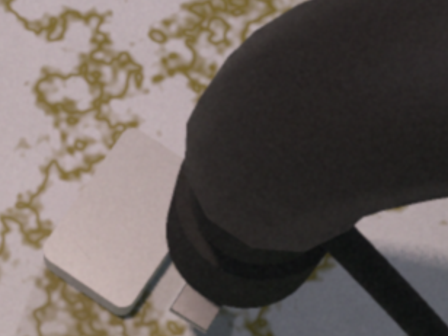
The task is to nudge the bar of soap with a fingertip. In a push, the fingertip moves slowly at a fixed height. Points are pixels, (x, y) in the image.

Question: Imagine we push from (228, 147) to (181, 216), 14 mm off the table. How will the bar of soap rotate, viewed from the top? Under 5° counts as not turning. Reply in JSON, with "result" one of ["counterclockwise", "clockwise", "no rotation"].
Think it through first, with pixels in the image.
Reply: In the image, it goes mostly down.
The center of mass is at (127, 221).
The push's line passes right of the center of mass.
Pushing down, right of the center of mass, turns it clockwise.
Answer: {"result": "clockwise"}
